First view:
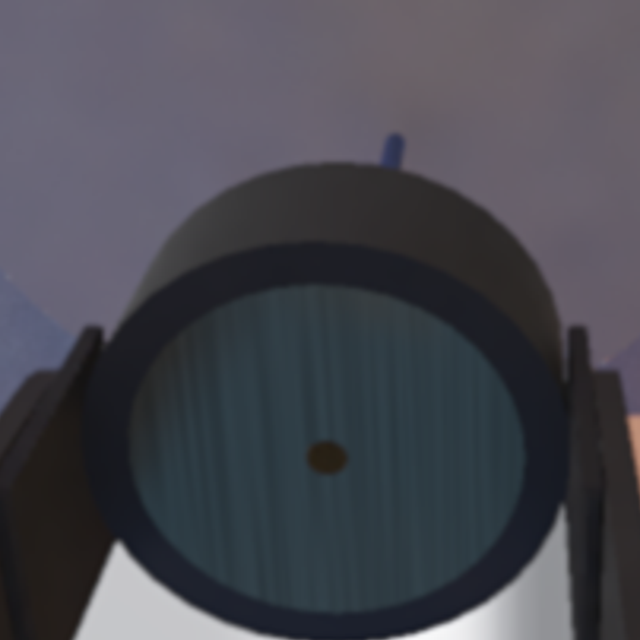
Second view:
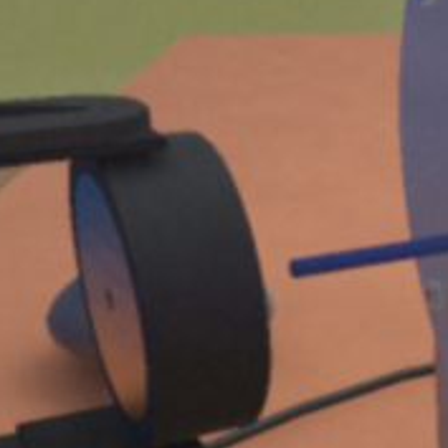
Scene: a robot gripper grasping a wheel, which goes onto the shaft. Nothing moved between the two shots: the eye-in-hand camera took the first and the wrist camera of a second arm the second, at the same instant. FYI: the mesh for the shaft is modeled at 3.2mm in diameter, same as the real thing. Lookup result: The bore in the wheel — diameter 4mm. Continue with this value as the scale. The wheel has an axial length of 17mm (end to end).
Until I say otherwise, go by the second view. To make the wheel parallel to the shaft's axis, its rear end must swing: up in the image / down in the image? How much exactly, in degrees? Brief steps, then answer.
Leading end at (220, 281)
10 mm back along its center line: (156, 291)
If it were straight, that would be at (156, 291)
The difference has a component of 0.0 px up in the image
At about 6.68 px/mm, that's 0.0 / 6.68 = 0.0 mm
Its rear end leans asin(0.0 / 10) = 0° that way
=> 0°

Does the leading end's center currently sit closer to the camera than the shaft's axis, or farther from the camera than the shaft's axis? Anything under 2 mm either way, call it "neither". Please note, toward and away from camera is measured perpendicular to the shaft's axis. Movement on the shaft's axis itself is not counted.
neither

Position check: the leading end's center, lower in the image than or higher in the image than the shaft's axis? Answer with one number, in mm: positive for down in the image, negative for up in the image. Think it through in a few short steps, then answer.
Leading end at (220, 281), shaft at (290, 269)
Gap along the axis ≈ 11.5 mm
Pushed straight on, it lands at (290, 269)
Its miss has a component of 0.0 px up in the image
Scale that way ≈ 6.35 px/mm
Offset = 0.0 / 6.35 = 0.0 mm
=> 0.0
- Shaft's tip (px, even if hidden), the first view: (362, 296)
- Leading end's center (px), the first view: (349, 353)
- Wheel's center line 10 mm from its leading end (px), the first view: (337, 410)
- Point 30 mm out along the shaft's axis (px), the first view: (324, 467)
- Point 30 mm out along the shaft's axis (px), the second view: (100, 301)
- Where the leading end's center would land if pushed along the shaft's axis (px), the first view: (362, 296)
